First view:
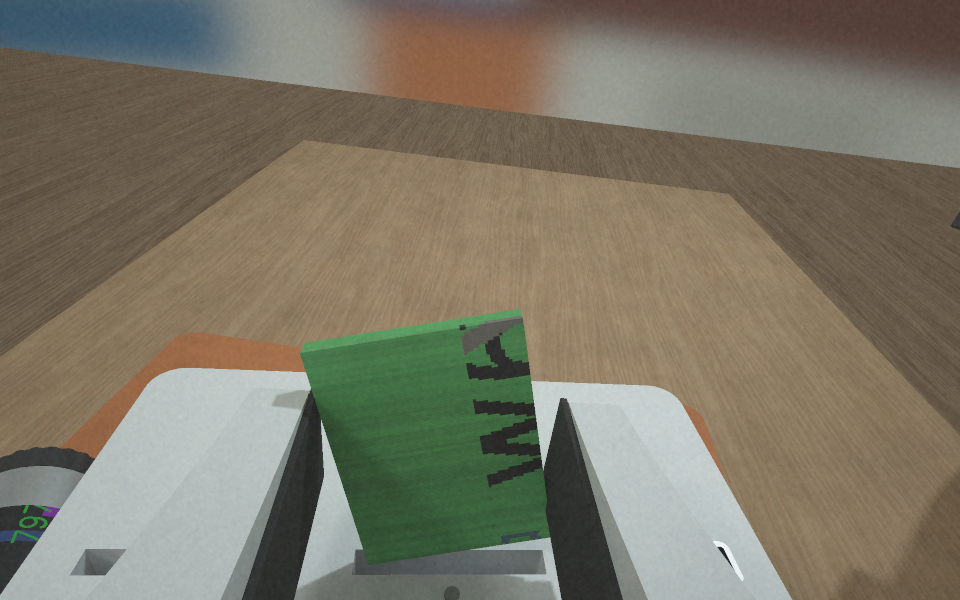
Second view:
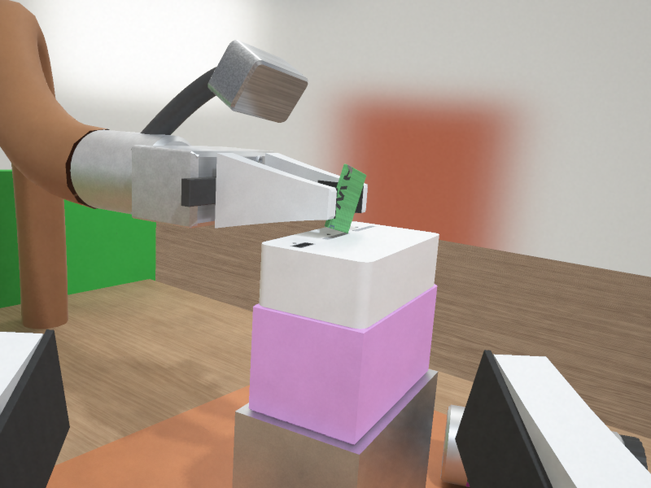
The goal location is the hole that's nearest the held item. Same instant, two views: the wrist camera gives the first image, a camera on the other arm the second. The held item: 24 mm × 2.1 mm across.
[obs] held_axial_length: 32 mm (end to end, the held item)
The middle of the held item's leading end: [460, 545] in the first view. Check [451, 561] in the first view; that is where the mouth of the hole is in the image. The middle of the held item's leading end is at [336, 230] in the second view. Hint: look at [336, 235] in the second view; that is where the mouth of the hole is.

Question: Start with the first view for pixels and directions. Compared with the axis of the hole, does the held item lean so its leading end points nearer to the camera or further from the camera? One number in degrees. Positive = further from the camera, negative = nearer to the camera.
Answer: -6

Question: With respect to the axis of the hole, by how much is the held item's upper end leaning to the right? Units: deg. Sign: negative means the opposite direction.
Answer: -15

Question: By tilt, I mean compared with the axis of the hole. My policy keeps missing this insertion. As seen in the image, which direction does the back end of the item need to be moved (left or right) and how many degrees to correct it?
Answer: Right, 15 degrees

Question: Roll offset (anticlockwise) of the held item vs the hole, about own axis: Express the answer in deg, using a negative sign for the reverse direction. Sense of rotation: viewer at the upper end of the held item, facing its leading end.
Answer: -1

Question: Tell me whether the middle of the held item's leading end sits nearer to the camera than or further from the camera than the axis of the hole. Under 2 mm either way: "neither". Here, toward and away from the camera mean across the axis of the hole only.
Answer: neither

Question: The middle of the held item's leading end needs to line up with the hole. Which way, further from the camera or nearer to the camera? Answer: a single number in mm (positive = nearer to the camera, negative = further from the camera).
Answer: 0.3

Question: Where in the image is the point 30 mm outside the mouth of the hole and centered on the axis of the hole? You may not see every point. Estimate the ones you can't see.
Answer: [473, 388]

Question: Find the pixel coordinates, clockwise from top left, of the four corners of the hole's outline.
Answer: [355, 549], [542, 550], [546, 574], [351, 574]

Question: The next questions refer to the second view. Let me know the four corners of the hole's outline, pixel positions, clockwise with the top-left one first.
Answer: [321, 238], [344, 232], [350, 233], [327, 239]

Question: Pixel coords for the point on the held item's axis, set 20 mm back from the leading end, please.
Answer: [348, 192]

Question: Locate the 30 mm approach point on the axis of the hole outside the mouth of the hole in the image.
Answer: [340, 176]

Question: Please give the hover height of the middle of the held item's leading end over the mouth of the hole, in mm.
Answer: 3.1

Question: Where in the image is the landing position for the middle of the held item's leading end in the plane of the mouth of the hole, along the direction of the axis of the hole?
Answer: [336, 236]

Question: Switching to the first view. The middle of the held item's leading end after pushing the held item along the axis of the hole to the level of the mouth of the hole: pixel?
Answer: [458, 560]

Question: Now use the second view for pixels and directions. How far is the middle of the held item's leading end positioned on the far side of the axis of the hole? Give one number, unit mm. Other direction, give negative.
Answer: -0.9

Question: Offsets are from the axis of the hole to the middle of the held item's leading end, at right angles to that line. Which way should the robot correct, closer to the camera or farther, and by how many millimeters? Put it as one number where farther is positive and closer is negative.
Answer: +0.9 mm

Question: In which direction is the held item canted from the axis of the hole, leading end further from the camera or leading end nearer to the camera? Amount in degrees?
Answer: 9 deg nearer
